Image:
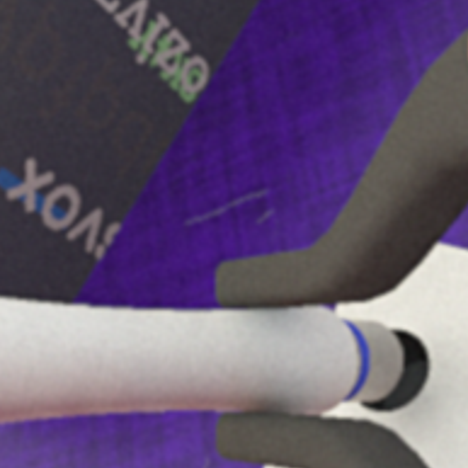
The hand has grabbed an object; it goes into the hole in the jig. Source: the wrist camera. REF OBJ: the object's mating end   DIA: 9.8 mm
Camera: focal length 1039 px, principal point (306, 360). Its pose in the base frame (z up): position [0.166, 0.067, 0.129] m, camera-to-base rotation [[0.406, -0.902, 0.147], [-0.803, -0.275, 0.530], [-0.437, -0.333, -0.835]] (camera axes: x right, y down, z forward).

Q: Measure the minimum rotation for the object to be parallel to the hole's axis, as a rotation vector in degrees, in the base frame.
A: [3, 21, 0]

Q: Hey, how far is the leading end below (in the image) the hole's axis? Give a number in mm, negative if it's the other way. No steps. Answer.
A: 0.5

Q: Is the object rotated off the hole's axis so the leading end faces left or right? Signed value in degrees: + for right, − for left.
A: 11.6

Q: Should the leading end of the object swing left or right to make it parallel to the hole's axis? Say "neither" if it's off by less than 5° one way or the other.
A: left

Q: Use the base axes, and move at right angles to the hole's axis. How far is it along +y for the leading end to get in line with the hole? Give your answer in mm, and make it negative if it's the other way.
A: 0.1

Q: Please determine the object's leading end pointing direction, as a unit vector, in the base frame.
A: [0.36, -0.05, -0.93]

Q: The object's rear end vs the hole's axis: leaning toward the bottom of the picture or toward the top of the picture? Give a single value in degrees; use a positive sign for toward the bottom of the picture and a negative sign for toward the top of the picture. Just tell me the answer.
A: 17.4

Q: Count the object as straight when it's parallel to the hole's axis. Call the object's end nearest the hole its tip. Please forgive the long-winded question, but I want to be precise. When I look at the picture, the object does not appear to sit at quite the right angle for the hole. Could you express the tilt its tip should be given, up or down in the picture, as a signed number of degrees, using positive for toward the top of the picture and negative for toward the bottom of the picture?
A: -17.4°
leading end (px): (372, 360)
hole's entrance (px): (387, 369)
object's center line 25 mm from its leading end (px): (240, 360)
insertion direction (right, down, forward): [0.44, 0.33, 0.84]
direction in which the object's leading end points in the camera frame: [0.59, 0.00, 0.81]
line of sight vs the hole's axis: 29.5°
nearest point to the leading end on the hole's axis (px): (373, 356)
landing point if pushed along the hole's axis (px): (387, 373)
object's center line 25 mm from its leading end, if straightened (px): (277, 278)
